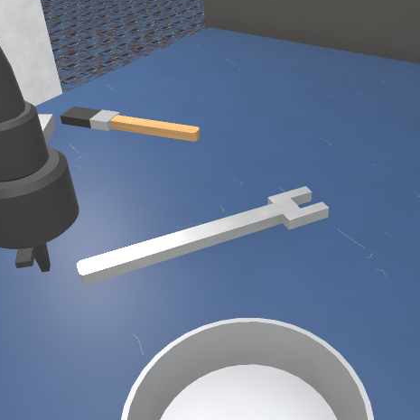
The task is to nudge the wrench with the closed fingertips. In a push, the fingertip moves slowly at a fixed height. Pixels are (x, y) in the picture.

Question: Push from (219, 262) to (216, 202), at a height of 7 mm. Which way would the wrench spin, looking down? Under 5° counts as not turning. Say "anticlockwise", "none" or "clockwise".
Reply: clockwise
